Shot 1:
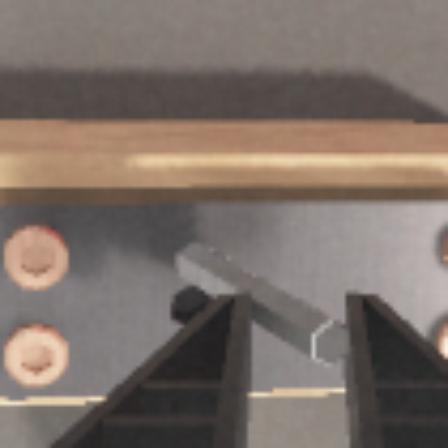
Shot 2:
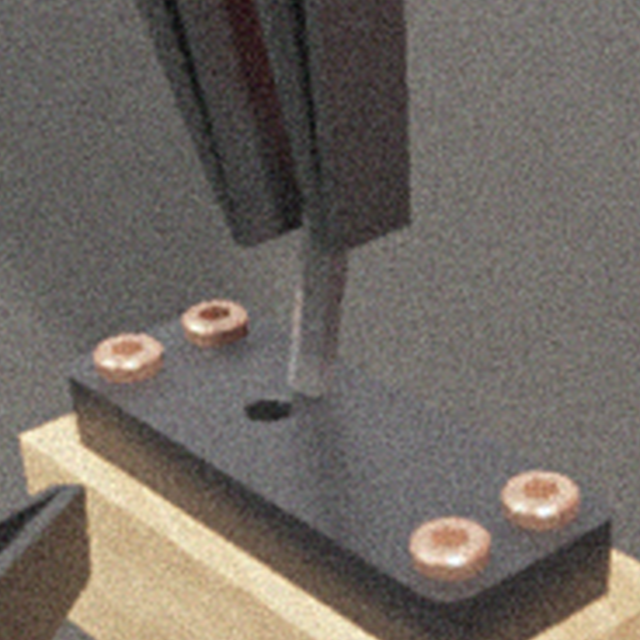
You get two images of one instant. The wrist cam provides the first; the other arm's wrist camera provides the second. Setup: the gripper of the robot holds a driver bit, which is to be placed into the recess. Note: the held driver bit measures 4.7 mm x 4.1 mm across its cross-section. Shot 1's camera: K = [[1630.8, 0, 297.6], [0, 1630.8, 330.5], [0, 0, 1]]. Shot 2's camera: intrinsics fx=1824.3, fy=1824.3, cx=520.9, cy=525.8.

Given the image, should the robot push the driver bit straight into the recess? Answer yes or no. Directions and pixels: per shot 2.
No. Tilt the driver bit's back end 8° to the left and 12° away from the viewer, pivoting on its tip. Turn it 3° clockwise, as seen from its back end. Move the driver bit 4 mm to the left and 3 mm toward the viewer. Then push it straight in.
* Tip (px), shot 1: (194,261)
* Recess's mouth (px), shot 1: (193,307)
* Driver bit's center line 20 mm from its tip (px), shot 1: (278,311)
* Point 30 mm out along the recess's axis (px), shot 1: (251,399)
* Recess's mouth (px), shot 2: (269,409)
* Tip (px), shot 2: (310,384)
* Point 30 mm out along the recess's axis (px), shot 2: (240,115)
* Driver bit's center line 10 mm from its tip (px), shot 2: (319,304)
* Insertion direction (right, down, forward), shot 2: [0.01, 0.83, 0.55]
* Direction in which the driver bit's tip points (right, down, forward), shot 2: [-0.16, 0.71, 0.68]
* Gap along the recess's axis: 1 mm
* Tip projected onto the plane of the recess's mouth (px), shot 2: (311,389)
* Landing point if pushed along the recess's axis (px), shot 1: (193,259)
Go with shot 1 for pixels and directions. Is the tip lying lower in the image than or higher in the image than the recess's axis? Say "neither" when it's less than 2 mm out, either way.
Higher
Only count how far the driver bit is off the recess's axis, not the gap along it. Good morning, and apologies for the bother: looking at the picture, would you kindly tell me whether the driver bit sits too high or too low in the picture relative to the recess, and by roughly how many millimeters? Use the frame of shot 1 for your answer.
Too high, by 5 mm
